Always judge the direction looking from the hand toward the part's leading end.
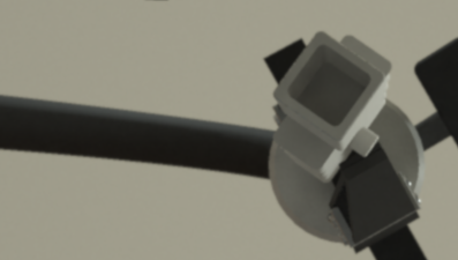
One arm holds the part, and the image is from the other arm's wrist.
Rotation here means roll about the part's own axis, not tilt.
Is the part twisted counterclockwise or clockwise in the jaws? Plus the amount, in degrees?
clockwise, 26°
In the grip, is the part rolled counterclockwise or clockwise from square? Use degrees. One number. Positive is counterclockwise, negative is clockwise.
-26
